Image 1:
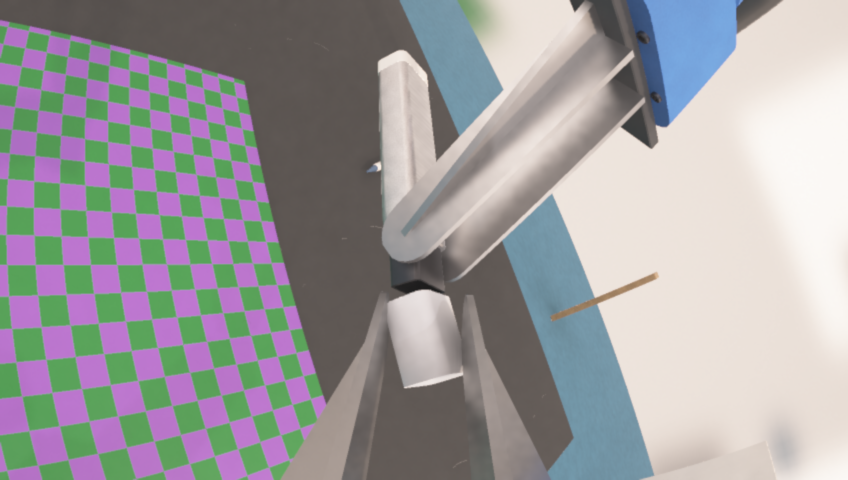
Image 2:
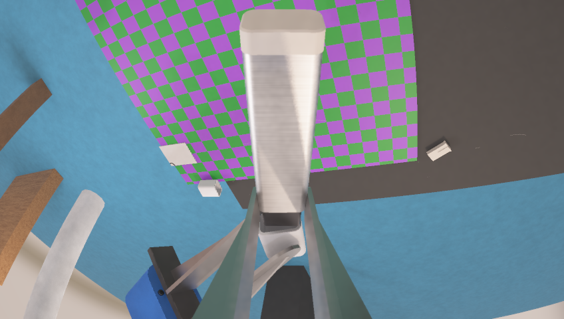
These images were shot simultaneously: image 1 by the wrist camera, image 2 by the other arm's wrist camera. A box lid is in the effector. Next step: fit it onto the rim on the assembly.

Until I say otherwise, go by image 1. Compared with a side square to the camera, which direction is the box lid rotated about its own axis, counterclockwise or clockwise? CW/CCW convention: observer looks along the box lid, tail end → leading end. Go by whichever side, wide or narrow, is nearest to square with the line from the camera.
counterclockwise
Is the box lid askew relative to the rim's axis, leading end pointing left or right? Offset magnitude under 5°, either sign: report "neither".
left
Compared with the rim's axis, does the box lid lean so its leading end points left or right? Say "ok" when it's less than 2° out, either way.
left
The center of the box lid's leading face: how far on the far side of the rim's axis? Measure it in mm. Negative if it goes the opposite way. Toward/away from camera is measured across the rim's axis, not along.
-1.7
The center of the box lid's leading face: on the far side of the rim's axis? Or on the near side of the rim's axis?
near side
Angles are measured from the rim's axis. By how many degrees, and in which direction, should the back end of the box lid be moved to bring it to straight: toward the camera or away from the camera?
4°, toward the camera
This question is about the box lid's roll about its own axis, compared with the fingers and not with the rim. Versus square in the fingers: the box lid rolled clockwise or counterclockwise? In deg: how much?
counterclockwise, 26°
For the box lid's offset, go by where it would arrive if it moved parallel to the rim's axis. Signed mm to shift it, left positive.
-0.9 mm
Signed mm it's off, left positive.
0.9 mm
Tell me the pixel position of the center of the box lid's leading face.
[417, 301]
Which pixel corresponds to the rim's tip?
[418, 289]
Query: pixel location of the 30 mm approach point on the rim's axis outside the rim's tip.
[425, 373]
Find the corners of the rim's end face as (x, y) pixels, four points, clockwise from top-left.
[389, 286], [418, 278], [446, 292], [418, 299]
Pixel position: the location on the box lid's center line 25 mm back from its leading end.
[436, 370]
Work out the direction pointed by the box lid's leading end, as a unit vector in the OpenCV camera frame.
[-0.26, -0.90, 0.36]
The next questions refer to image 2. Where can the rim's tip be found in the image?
[281, 216]
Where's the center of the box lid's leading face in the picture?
[278, 220]
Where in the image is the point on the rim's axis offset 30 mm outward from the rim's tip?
[281, 239]
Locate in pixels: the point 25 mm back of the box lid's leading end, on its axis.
[284, 243]
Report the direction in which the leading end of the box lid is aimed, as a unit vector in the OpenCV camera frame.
[-0.15, -0.73, -0.67]
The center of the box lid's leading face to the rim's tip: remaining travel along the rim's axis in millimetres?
4.9 mm
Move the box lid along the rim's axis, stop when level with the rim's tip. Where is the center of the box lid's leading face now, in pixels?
[278, 216]
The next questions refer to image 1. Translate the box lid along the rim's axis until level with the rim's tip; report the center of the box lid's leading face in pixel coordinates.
[416, 288]
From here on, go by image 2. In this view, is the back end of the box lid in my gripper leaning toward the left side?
No
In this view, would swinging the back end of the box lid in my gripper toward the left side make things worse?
No
